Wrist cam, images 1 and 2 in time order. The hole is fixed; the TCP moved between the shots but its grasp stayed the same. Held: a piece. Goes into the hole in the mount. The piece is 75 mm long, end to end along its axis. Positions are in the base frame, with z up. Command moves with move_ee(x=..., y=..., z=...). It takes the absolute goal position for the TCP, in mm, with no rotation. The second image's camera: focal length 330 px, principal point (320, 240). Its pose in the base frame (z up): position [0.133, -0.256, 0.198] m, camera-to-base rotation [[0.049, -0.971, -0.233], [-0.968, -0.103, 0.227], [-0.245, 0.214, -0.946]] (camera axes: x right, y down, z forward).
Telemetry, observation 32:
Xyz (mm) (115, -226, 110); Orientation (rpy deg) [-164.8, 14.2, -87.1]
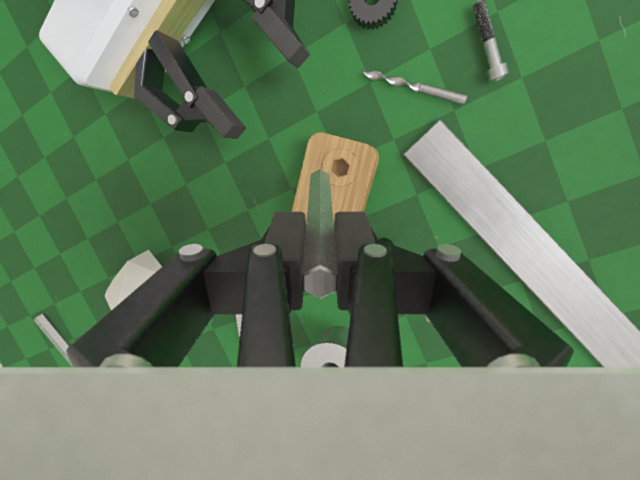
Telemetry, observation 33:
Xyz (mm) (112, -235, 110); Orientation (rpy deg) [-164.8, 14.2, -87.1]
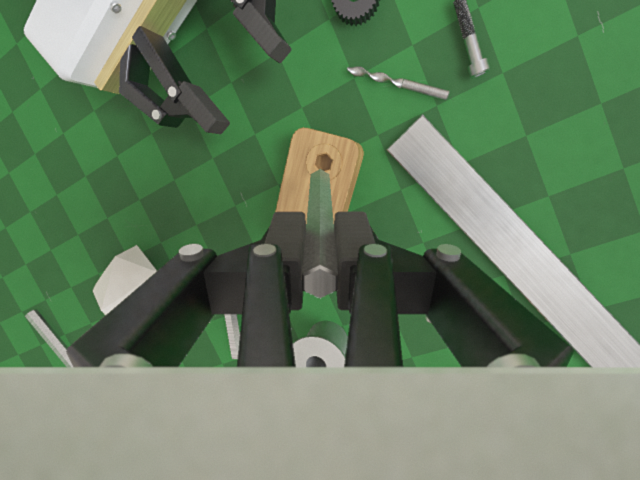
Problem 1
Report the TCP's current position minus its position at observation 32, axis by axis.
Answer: (-3, -9, 0)
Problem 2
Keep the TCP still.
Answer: move_ee(x=112, y=-235, z=110)
